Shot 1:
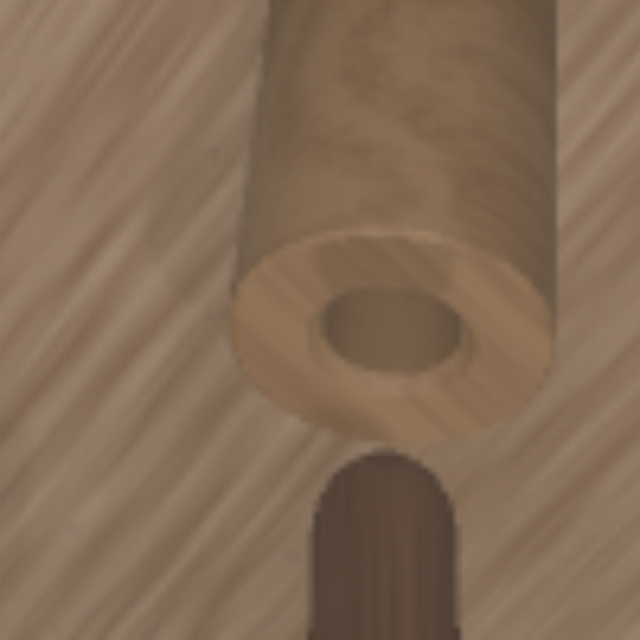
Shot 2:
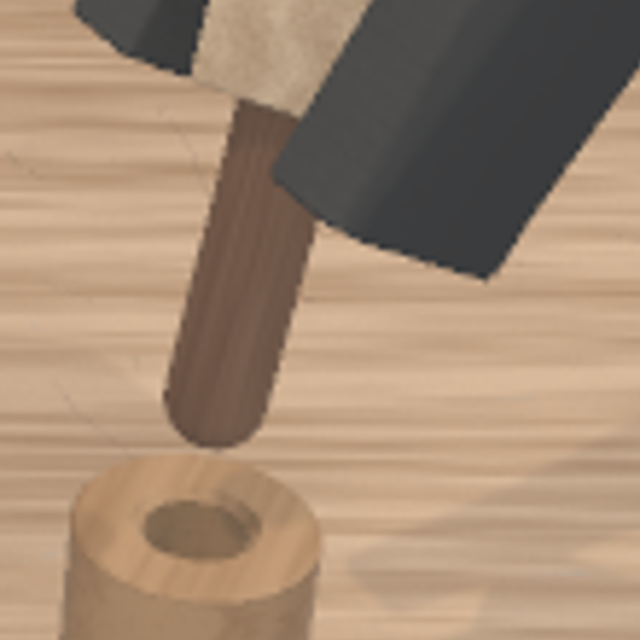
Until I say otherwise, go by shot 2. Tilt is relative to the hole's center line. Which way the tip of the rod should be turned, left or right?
It should be turned to the right.
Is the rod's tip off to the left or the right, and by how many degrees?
The left, 7°
